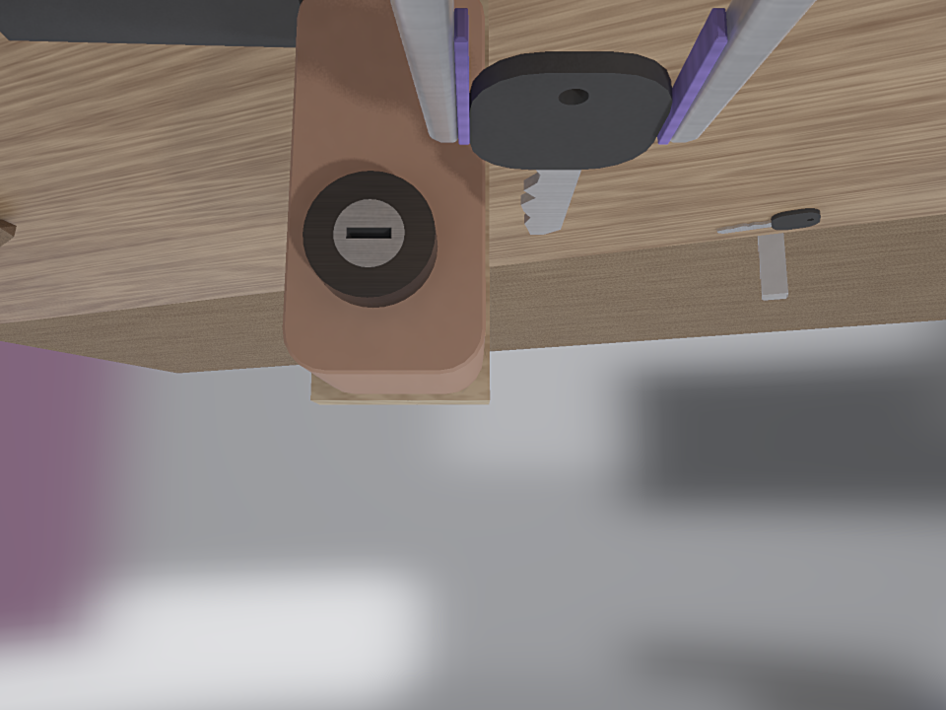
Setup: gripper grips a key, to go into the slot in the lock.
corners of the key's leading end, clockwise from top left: [530, 225], [543, 225], [543, 234], [530, 234]
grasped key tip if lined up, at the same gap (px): [366, 227]
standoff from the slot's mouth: 3.3 mm

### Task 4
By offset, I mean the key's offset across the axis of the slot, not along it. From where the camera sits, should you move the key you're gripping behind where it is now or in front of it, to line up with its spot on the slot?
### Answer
Behind
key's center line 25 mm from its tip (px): [549, 179]
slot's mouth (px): [369, 233]
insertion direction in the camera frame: [0.00, 0.17, 0.99]
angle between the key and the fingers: 0°
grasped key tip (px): [536, 230]
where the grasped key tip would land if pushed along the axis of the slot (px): [535, 235]
